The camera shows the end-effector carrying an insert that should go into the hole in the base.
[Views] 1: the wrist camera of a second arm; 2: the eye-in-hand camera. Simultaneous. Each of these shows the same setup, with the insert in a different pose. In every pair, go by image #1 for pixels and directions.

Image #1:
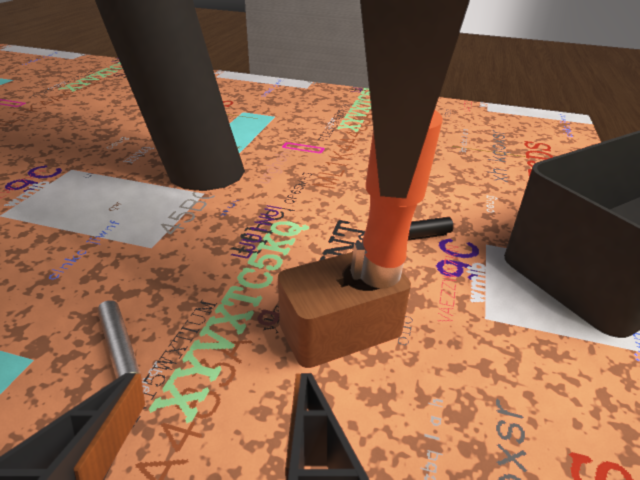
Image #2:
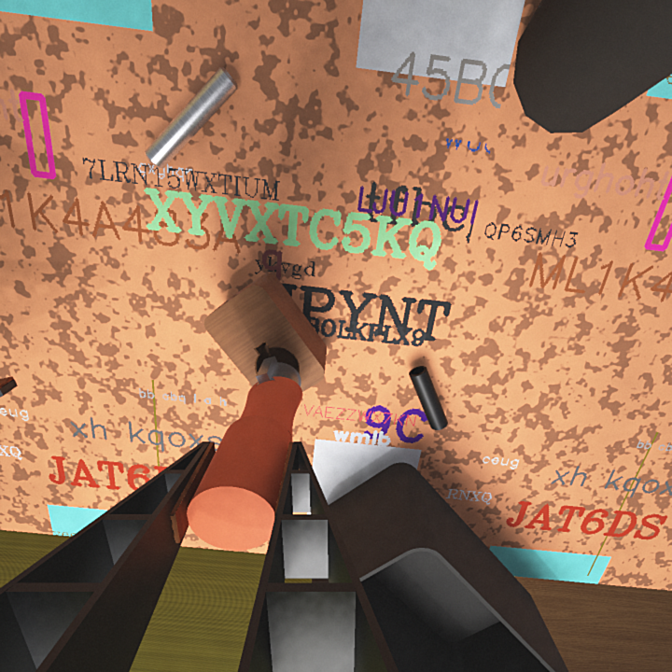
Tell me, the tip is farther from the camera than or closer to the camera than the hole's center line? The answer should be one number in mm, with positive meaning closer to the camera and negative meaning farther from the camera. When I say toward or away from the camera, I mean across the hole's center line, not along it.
-1.6
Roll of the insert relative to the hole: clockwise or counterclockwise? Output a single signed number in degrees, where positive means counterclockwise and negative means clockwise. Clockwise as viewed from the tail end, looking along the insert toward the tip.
-14
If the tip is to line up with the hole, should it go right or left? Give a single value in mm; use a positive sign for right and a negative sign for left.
-7.3
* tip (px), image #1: (379, 273)
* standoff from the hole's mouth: 0.7 mm

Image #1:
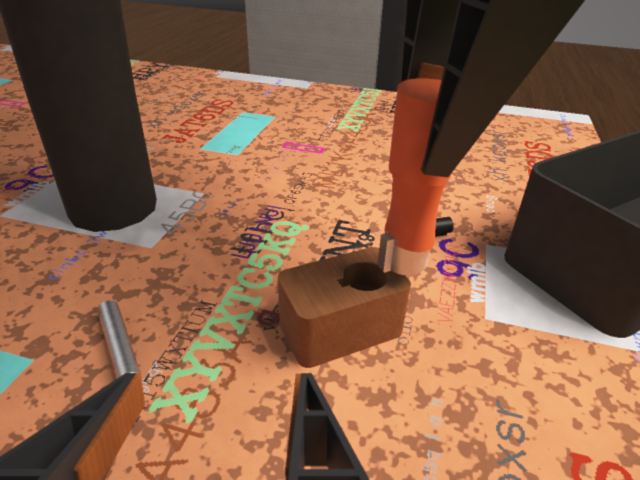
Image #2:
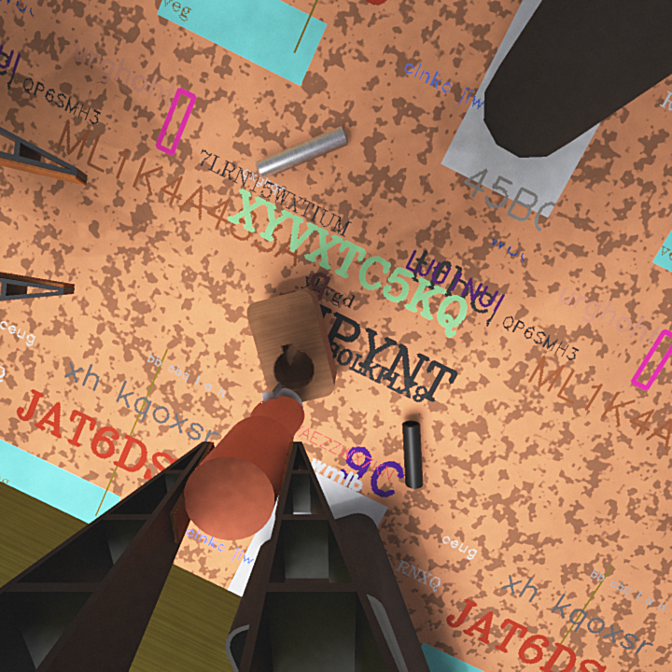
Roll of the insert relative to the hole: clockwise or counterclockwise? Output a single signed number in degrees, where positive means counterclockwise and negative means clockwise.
3
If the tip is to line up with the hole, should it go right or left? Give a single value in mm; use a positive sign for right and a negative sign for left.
-19.7
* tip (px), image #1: (404, 261)
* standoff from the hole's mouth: 10.8 mm

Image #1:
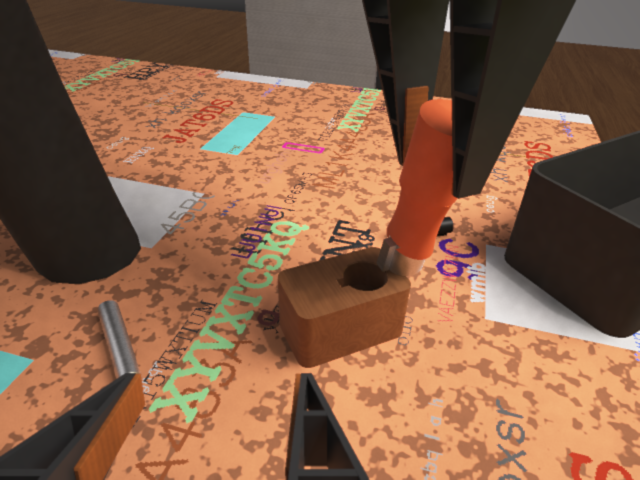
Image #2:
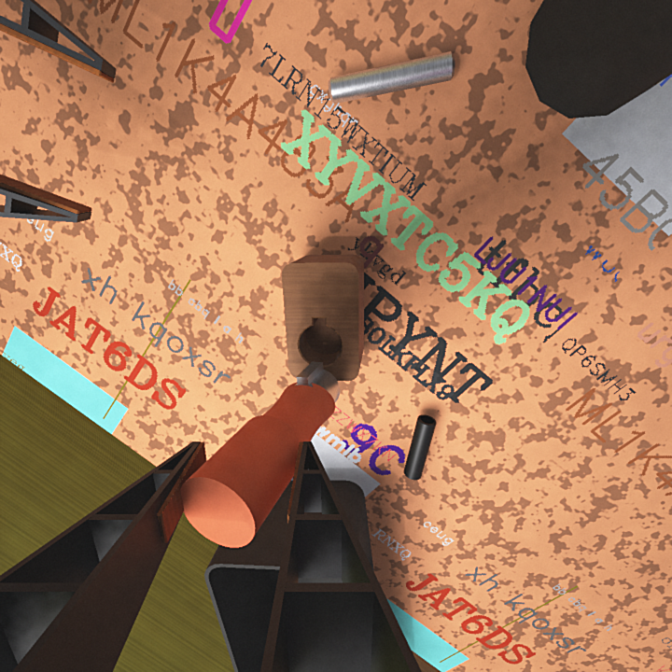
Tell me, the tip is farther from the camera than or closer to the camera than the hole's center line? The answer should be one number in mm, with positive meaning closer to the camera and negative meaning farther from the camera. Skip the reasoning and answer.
-13.0
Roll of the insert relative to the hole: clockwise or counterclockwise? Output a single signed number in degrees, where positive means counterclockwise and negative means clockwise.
4
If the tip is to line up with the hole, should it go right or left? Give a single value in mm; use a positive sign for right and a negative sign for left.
-18.6
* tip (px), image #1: (401, 260)
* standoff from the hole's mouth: 3.0 mm
